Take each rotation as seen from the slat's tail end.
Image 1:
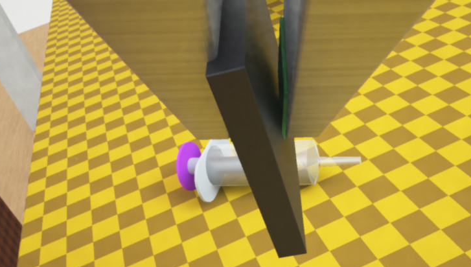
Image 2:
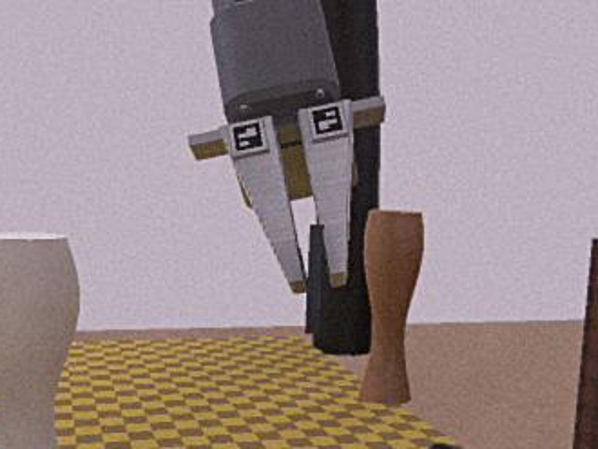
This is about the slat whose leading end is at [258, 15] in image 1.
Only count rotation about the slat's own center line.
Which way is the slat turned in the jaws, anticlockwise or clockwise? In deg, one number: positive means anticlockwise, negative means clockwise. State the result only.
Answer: +14

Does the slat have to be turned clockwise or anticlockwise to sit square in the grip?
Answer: Clockwise
